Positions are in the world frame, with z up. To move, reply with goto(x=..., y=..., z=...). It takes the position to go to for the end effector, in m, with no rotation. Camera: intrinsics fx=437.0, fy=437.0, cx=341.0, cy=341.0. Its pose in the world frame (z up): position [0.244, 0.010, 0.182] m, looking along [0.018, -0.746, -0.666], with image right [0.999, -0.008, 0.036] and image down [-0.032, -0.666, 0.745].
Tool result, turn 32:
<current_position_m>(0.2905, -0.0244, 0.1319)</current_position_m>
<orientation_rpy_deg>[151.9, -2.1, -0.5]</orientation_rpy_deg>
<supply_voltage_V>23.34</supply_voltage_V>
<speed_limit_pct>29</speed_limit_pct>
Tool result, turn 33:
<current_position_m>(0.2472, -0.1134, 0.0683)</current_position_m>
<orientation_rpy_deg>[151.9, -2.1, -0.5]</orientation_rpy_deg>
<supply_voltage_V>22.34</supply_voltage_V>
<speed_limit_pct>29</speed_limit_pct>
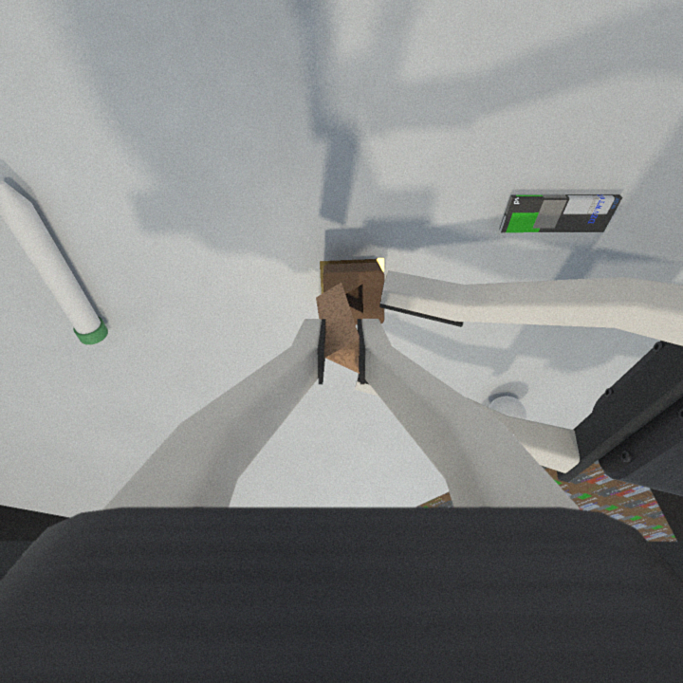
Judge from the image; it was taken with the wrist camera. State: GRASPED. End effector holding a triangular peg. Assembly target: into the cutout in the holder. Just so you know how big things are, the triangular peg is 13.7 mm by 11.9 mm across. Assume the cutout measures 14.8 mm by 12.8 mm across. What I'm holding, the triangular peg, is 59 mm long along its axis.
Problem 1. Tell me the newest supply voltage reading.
22.34 V
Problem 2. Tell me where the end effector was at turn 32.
(0.2905, -0.0244, 0.1319)
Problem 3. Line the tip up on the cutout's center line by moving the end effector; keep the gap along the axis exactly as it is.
goto(x=0.2576, y=-0.1173, z=0.0703)
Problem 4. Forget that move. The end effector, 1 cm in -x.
goto(x=0.2372, y=-0.1134, z=0.0683)
